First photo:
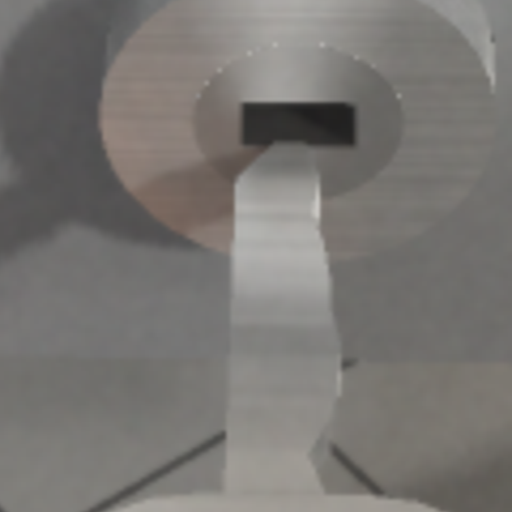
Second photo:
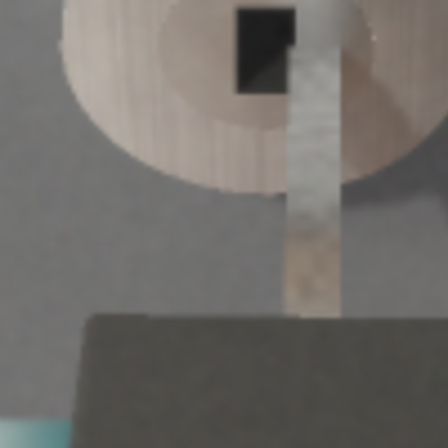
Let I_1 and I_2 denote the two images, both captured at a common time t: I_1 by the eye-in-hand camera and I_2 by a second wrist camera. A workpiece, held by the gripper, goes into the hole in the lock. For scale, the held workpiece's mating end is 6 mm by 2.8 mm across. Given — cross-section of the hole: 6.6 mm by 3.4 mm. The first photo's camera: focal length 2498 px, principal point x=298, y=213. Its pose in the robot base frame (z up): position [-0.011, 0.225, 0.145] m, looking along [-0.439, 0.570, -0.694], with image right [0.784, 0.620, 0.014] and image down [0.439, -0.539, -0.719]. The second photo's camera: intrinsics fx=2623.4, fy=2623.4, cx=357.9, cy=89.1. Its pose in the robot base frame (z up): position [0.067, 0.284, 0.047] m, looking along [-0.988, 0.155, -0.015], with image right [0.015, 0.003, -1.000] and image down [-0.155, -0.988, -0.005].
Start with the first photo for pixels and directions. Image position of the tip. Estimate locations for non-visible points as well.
x=289, y=160
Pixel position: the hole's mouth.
x=298, y=124
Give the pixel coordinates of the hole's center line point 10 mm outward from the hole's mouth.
x=297, y=247
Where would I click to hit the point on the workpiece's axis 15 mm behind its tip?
x=286, y=351
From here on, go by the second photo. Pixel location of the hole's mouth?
x=265, y=50
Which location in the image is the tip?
x=314, y=59
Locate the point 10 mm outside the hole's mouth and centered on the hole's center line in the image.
x=262, y=178
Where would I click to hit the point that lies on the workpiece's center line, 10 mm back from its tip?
x=313, y=187
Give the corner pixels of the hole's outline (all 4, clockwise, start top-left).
x=234, y=5, x=296, y=5, x=296, y=94, x=236, y=94
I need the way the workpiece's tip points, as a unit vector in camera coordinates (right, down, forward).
[-0.01, -0.68, 0.73]
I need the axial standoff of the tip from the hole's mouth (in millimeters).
0
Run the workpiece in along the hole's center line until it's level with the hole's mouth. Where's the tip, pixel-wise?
x=314, y=57
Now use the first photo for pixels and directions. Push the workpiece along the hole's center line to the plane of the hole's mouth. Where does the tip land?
x=289, y=159
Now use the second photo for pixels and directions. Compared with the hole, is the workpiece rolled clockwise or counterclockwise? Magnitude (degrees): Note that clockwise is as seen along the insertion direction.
0°
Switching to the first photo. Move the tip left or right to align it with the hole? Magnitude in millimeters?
0 mm
